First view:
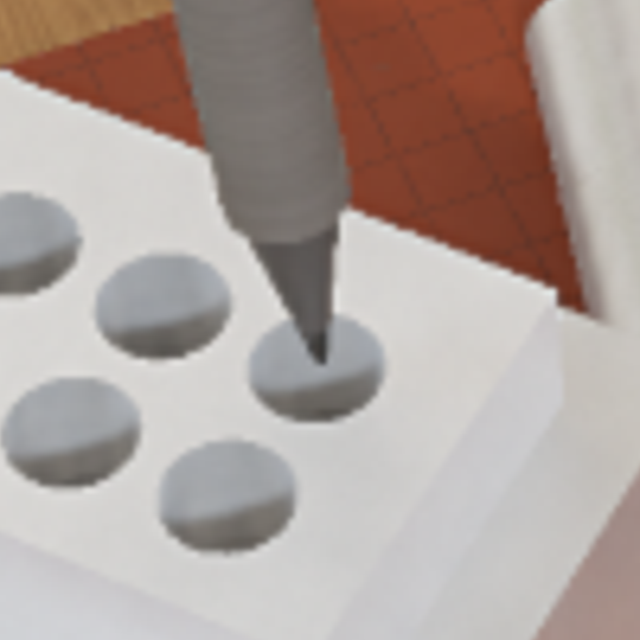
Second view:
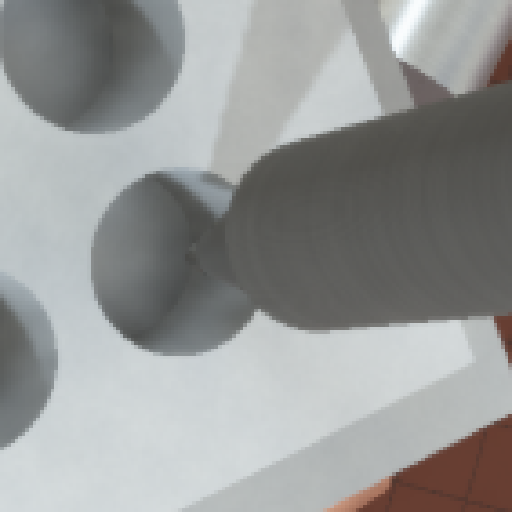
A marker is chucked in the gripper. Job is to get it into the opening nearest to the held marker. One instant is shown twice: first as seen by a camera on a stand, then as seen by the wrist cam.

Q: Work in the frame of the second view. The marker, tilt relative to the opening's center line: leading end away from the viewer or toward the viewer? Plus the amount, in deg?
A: Away, 1°
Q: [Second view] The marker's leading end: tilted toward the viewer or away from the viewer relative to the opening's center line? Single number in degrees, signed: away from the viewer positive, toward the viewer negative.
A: 1
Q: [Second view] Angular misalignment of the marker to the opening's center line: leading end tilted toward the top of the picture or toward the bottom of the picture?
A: Down
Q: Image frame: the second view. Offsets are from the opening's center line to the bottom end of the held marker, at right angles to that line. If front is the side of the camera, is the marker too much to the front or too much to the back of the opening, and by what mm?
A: Too much to the back, 1.0 mm.
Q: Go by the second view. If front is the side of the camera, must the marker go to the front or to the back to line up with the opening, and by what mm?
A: To the front, 1.0 mm.
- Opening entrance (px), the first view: (316, 367)
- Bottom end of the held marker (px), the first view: (321, 360)
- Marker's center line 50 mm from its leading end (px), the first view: (258, 73)
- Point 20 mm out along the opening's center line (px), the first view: (303, 267)
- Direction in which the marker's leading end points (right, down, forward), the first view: [0.06, 0.63, 0.77]
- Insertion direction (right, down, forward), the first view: [-0.01, 0.57, 0.82]
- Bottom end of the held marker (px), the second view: (193, 258)
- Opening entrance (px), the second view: (181, 262)
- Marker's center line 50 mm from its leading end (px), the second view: (424, 215)
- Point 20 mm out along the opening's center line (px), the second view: (262, 272)
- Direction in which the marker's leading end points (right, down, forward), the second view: [-0.48, 0.08, 0.87]
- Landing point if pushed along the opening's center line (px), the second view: (192, 257)
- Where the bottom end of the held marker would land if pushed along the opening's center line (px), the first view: (321, 361)
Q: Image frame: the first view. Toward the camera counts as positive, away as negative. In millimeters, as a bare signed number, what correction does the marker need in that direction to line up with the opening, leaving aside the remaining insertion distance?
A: 0.9
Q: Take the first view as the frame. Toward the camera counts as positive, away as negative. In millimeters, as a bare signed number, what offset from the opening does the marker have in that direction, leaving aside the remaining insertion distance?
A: -0.9
